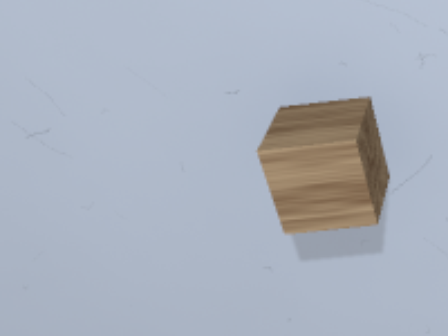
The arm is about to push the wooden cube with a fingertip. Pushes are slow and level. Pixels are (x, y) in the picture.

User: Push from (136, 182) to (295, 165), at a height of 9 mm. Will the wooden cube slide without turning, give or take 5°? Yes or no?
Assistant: Yes
